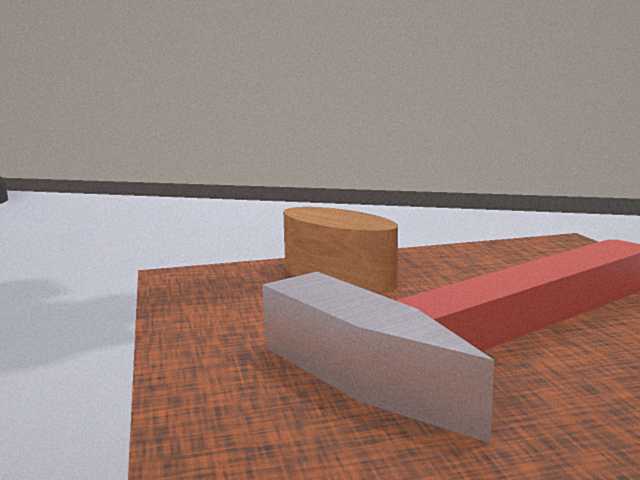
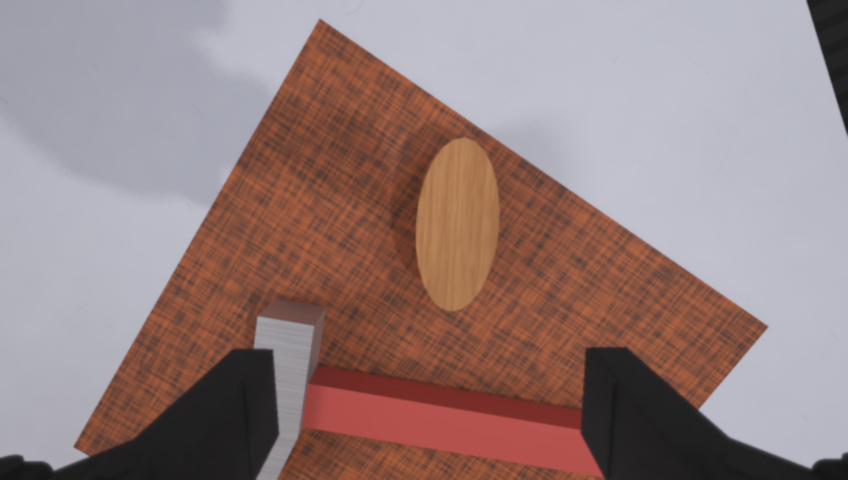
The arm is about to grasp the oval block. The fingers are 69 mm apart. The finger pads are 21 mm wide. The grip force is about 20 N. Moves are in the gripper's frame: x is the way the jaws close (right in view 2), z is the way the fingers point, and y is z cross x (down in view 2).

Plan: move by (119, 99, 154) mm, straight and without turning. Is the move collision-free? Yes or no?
No

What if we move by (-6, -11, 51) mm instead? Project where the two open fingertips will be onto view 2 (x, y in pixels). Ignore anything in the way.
(305, 284) and (517, 282)

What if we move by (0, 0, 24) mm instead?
(303, 349) and (555, 347)

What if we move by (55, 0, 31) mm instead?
(498, 337) and (738, 336)

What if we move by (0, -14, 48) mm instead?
(320, 275) and (536, 273)
